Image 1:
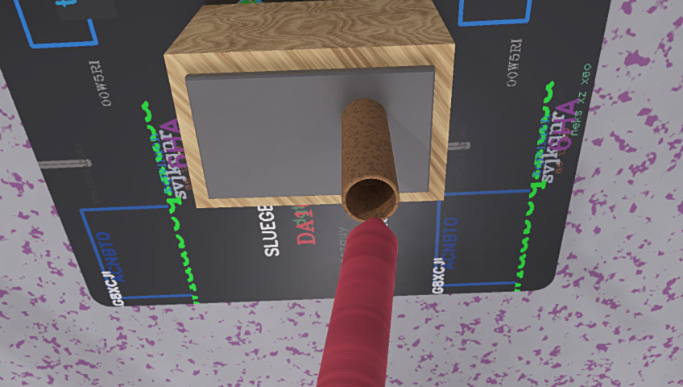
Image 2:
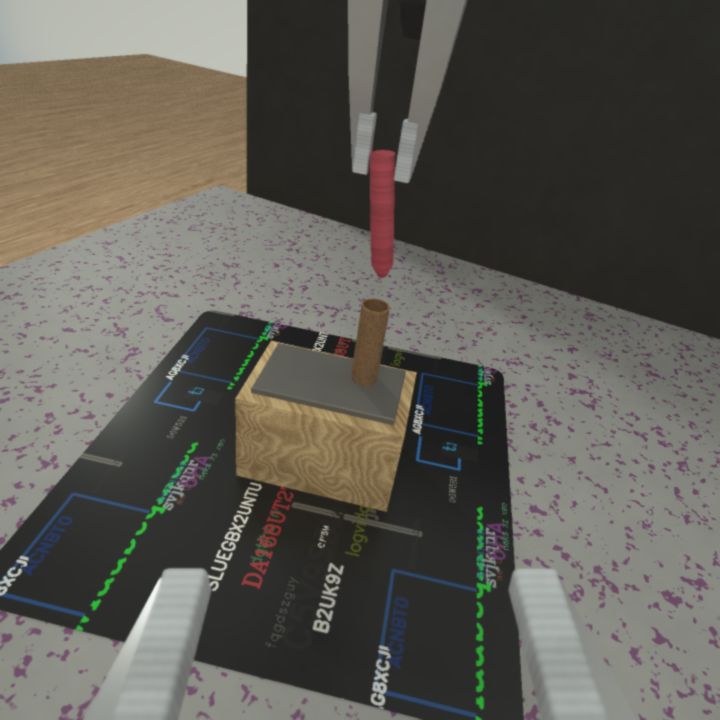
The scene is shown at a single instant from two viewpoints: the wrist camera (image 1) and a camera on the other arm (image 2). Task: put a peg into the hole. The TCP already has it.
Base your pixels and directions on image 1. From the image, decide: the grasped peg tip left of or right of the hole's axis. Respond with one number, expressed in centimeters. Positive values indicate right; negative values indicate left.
0.07

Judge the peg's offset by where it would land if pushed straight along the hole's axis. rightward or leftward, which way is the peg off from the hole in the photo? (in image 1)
rightward

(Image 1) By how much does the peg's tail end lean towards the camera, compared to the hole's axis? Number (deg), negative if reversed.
-1.0

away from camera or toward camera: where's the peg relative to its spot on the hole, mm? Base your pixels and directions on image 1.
toward camera, 4.2 mm

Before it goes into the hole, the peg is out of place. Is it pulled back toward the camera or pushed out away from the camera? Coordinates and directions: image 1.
Pulled back

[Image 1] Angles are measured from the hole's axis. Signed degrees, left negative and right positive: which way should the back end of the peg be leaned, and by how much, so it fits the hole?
+8.2°

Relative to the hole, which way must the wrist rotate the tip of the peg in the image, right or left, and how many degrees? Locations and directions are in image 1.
Left, 8.2 degrees
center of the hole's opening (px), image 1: (370, 200)
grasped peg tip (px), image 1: (375, 225)
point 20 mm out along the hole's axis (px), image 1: (373, 239)
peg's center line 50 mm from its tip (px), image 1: (352, 374)
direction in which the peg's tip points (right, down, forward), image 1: [0.14, -0.56, 0.81]
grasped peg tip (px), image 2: (382, 275)
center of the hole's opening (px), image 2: (375, 305)
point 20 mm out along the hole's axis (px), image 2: (380, 277)
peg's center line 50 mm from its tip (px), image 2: (382, 195)
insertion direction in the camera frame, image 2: [-0.12, 0.81, 0.58]
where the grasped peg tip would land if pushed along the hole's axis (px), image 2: (377, 302)
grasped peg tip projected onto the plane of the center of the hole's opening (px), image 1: (371, 188)

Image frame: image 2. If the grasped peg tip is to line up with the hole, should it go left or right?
left

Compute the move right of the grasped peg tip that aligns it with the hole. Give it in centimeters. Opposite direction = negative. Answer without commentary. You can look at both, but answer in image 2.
-0.08

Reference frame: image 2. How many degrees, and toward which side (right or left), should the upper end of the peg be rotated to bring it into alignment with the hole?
8.3° to the right

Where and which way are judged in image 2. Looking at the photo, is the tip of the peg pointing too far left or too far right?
It's pointing too far right.
